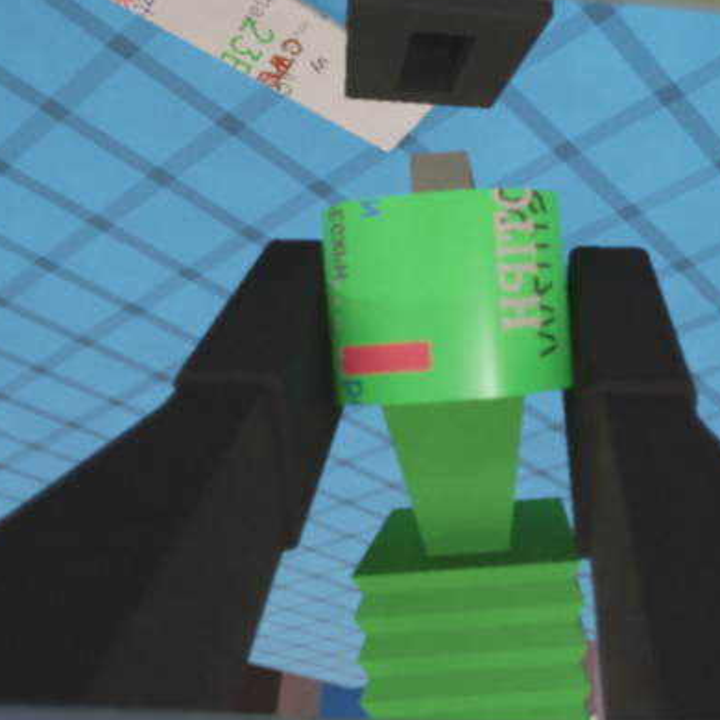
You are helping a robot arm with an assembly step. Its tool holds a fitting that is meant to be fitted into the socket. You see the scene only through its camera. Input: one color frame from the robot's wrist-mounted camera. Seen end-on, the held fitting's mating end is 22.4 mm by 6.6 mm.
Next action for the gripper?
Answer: Tilt the fitting's back end 6 deg left, pivoting on its tip. Roll it 11 deg clockwise, as seen from its back end. Shift the fitting 1.8 mm left and 0.7 mm toward the camera. Then slide it straight in.
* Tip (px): [445, 169]
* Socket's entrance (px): [433, 65]
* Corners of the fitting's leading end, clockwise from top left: [410, 154], [466, 150], [473, 180], [427, 184]
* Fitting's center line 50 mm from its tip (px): [475, 573]
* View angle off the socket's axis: 73 deg
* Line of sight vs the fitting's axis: 80 deg
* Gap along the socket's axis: 12.4 mm
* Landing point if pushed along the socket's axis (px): [447, 68]
